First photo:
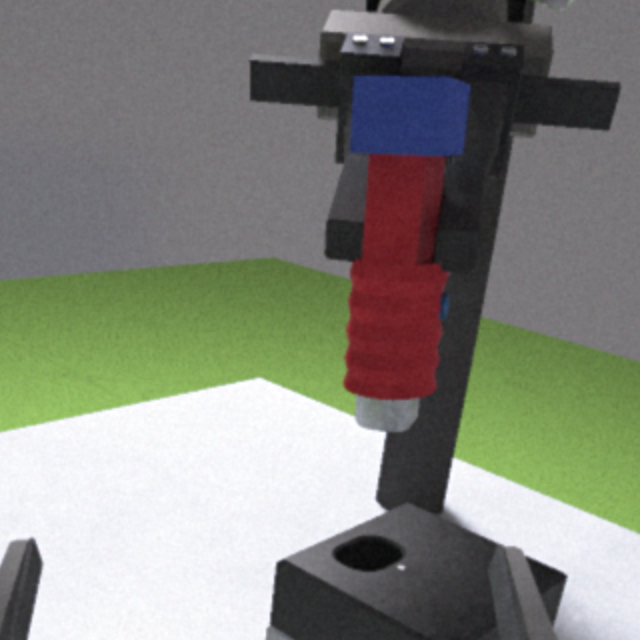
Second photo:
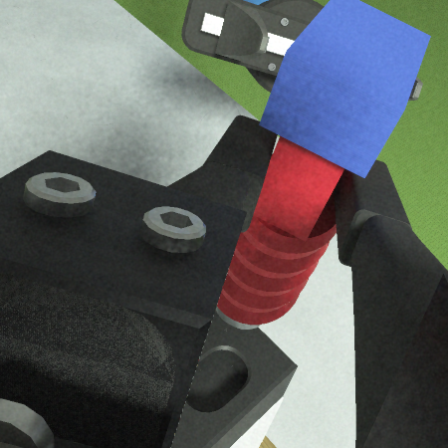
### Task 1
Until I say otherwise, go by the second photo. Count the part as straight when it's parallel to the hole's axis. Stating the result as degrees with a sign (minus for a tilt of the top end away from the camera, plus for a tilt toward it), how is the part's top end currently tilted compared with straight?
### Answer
+2°
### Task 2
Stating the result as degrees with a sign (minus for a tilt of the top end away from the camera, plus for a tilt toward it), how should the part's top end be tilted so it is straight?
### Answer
-2°
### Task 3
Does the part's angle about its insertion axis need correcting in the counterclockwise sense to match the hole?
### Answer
No.
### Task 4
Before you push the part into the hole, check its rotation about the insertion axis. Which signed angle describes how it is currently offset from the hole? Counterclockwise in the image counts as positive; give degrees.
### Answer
+23°
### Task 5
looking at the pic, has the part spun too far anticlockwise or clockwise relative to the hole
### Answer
anticlockwise
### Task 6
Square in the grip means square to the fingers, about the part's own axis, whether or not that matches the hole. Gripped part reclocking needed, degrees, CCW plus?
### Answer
+10°
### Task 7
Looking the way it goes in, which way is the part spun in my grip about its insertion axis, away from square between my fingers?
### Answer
Clockwise
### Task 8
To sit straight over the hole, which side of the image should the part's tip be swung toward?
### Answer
Right
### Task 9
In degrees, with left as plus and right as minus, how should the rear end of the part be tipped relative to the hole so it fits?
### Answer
+4°
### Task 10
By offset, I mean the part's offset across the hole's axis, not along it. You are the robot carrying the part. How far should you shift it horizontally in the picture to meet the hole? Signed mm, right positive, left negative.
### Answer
-1.1 mm
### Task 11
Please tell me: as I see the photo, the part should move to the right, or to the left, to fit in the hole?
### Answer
To the left
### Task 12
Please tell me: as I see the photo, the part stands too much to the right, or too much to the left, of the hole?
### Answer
Too much to the right
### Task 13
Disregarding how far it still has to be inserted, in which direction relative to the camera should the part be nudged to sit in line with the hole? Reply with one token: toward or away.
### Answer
toward
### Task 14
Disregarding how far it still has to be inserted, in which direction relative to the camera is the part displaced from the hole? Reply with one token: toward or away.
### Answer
away
